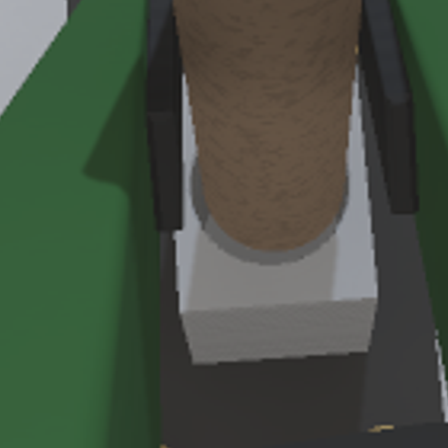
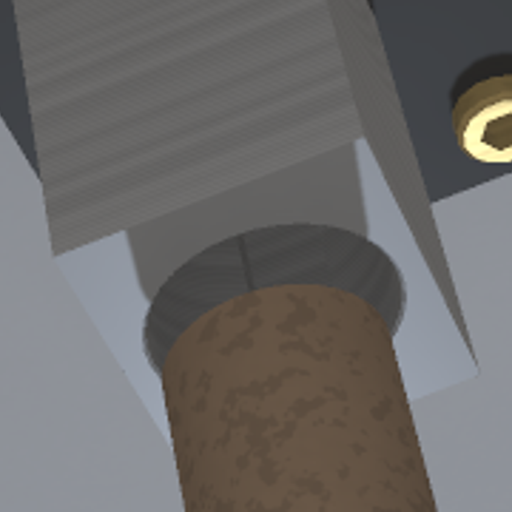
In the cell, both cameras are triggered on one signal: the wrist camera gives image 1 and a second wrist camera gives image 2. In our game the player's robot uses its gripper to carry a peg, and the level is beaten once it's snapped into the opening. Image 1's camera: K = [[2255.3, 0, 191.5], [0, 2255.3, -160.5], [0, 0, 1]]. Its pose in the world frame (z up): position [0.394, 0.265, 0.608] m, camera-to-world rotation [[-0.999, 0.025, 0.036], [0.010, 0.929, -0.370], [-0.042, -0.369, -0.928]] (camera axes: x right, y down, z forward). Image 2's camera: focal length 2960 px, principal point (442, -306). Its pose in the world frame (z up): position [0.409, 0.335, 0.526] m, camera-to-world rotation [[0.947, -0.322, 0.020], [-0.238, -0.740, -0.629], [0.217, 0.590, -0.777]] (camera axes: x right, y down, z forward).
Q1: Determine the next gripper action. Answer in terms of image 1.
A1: It's lined up and straight, so guide it straight in.
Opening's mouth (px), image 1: (269, 184)
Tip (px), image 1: (273, 181)
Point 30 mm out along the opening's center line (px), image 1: (264, 83)
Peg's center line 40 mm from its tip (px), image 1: (268, 33)
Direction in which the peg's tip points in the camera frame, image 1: [0.04, 0.37, 0.93]
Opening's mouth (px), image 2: (275, 318)
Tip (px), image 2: (277, 365)
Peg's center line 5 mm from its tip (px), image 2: (296, 447)
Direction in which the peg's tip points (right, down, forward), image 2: [-0.22, -0.59, 0.78]
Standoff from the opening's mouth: 3 mm
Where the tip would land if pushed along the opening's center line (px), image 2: (265, 314)
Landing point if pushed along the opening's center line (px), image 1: (273, 190)
